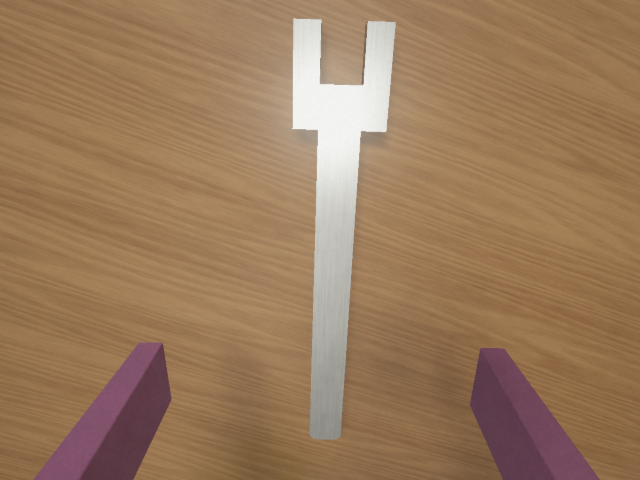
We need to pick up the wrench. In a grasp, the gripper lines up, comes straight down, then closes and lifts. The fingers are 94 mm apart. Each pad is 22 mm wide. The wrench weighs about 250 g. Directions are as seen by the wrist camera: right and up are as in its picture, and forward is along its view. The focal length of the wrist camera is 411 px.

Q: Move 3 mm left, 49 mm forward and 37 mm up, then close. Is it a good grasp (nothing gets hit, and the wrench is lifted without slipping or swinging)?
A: Yes

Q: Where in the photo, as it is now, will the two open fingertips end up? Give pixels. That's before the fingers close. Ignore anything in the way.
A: (202, 248) and (424, 251)
